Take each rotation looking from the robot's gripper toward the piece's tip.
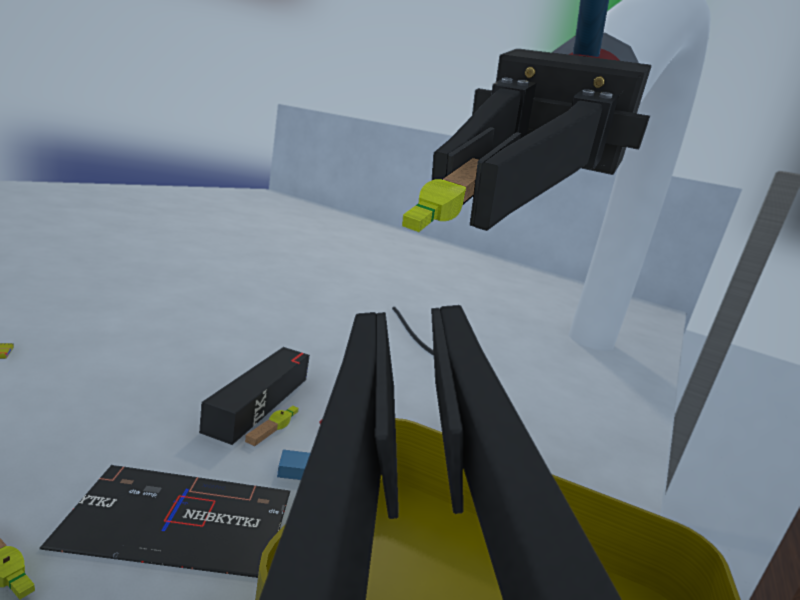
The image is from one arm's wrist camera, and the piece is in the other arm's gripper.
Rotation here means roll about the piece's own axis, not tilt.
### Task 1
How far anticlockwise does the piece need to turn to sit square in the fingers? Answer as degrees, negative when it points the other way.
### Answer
-3.5
